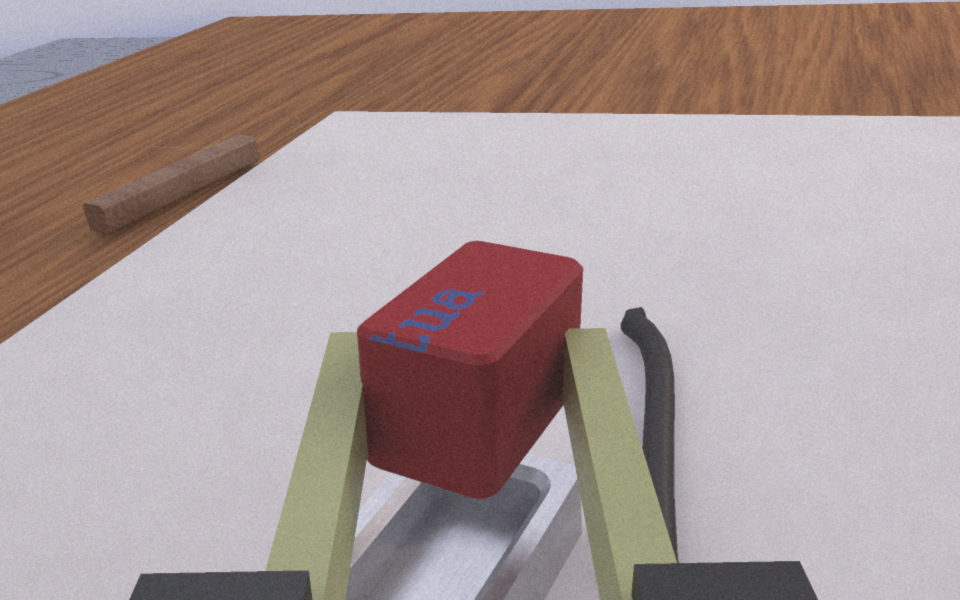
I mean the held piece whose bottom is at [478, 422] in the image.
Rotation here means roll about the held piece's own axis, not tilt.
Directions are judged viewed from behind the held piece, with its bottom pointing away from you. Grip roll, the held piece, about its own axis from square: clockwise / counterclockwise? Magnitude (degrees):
28 deg clockwise
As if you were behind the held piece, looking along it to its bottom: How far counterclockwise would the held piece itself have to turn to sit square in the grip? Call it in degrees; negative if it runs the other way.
+28
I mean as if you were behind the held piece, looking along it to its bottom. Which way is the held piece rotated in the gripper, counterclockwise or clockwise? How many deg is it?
28 deg clockwise
